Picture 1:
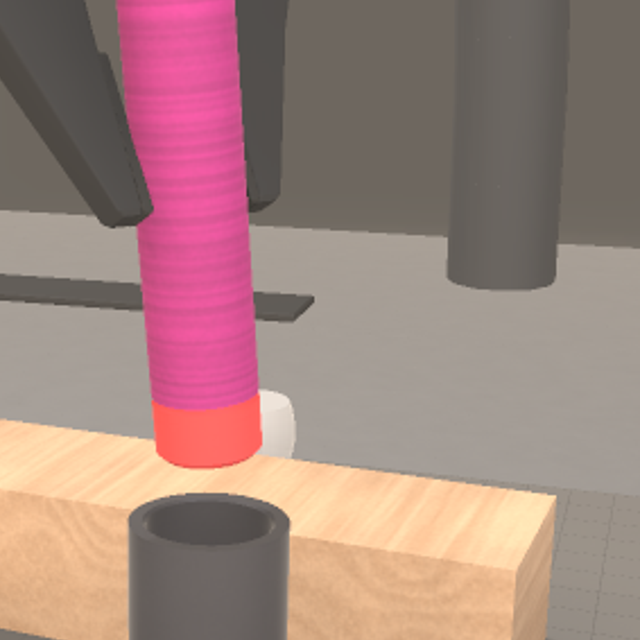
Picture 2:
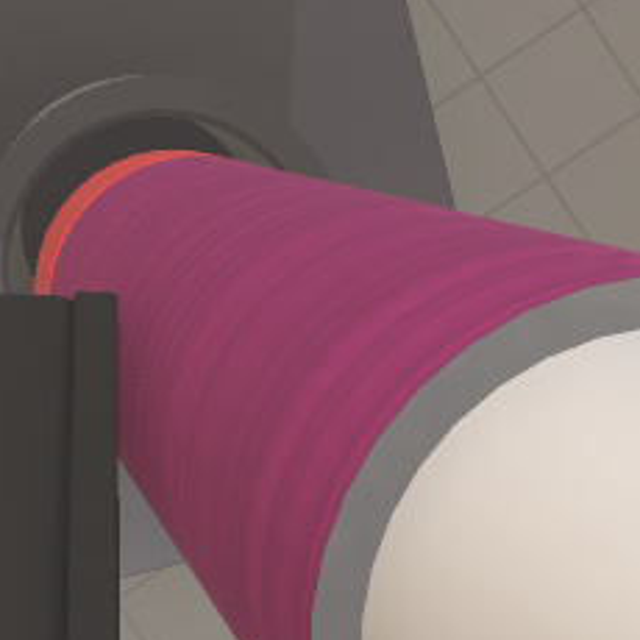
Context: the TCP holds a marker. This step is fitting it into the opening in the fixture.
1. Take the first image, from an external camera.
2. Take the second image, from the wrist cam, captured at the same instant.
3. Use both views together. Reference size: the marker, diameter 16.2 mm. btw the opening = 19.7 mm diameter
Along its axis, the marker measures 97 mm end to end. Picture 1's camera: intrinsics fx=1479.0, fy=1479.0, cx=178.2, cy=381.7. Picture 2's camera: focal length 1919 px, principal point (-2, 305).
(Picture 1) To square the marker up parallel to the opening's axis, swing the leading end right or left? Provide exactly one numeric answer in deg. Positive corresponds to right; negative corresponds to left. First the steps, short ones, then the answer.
Leading end at (209, 451)
50 mm back along its center line: (184, 122)
If it were straight, that would be at (212, 118)
The difference has a component of 27.8 px left
At about 7.05 px/mm, that's 27.8 / 7.05 = 3.9 mm
Its rear end leans asin(3.9 / 50) = 4° that way, so its leading end points right
Answer: -4
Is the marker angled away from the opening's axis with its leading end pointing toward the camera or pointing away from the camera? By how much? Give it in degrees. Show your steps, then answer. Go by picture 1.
If it were straight, the marker would be seen about 72° from end-on
It's seen about 68° from end-on
Its rear end leans 72 - 68 = 4° toward the camera, so its leading end points away from the camera
Answer: Away, 4°
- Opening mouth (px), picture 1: (208, 520)
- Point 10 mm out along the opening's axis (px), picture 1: (209, 458)
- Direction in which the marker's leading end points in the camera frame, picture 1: [0.08, 0.94, 0.33]
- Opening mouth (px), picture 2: (159, 267)
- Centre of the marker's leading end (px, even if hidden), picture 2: (169, 285)
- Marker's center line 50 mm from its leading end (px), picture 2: (398, 446)
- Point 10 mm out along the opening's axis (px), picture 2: (168, 283)
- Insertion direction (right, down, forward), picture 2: [0.03, -0.12, 0.99]
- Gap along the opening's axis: 11.2 mm
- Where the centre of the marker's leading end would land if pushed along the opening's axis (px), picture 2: (159, 267)
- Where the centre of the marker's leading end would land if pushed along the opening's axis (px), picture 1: (208, 520)
